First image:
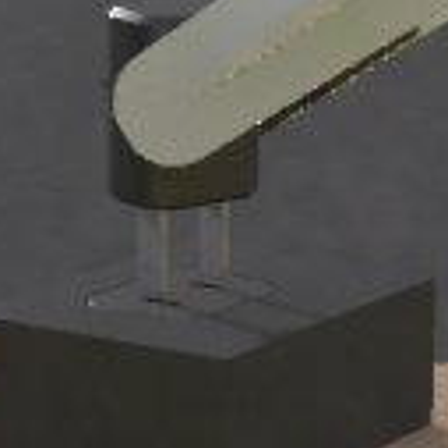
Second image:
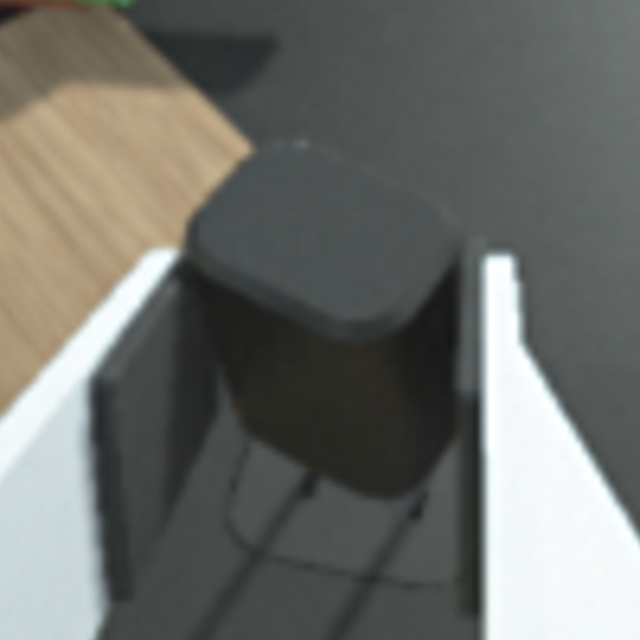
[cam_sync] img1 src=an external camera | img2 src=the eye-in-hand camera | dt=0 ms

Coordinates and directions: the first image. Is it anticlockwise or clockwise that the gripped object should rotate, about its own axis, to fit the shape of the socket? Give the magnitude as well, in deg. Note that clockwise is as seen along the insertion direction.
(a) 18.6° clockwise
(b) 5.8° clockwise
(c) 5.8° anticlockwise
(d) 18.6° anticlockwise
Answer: d
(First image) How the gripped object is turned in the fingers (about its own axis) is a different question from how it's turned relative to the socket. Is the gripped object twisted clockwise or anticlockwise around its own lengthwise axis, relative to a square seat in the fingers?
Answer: clockwise
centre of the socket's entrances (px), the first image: (183, 293)
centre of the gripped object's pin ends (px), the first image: (183, 283)
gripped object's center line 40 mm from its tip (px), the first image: (184, 52)
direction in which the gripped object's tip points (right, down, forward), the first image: [-0.06, 0.98, 0.20]
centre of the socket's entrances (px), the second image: (364, 484)
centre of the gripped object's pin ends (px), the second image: (363, 477)
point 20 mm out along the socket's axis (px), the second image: (350, 396)
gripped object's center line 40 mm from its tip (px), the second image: (327, 278)
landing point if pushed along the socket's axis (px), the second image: (365, 484)
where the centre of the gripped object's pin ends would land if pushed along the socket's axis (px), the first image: (183, 293)
